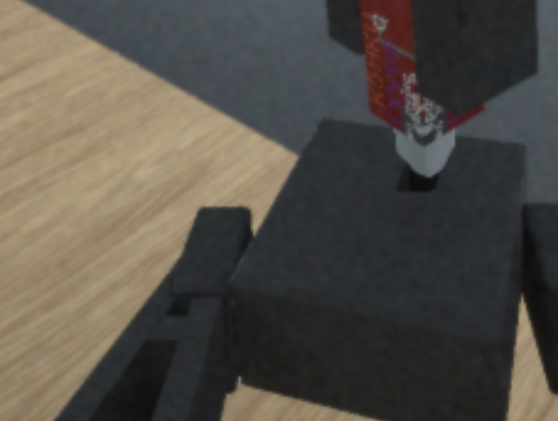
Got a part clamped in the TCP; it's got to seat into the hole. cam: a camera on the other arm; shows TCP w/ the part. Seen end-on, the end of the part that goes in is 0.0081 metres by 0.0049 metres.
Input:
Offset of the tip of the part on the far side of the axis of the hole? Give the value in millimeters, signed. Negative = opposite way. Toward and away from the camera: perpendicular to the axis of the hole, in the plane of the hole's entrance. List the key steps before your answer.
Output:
Tip at [430, 169], hole at [420, 174]
Gap along the axis ≈ 0.5 mm
Pushed straight in, it lands at [430, 172]
Its miss has a component of 1.5 px away from the camera
Scale that way ≈ 4.88 px/mm
Offset = 1.5 / 4.88 = 0.3 mm
=> 0.3

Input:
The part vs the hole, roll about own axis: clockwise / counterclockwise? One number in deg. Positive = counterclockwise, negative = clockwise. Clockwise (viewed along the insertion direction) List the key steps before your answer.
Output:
Across its tip, its midline runs from [421, 175] to [439, 163]
Matched to the hole, that would run from [427, 177] to [433, 161]
So it's rolled about 34° clockwise
=> -34
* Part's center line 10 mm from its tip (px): [426, 105]
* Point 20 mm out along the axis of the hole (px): [411, 43]
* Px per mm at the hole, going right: 7.3
